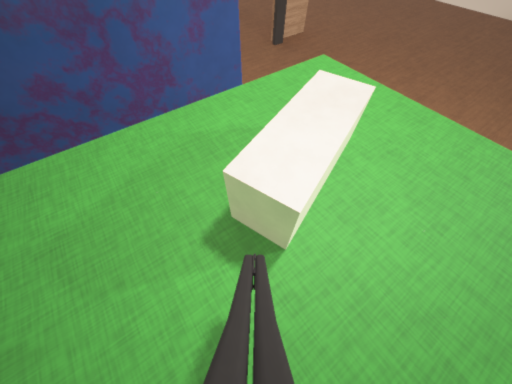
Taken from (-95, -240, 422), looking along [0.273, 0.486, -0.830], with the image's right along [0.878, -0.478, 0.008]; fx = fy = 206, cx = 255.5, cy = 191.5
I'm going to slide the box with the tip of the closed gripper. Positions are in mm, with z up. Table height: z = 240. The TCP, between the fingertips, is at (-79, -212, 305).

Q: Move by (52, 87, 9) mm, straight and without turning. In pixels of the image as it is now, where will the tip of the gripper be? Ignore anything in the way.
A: (259, 129)

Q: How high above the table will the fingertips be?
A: 74 mm

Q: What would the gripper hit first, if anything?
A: The box

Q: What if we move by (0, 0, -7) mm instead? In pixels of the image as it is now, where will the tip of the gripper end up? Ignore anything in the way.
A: (254, 264)

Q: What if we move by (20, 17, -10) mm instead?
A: (269, 227)
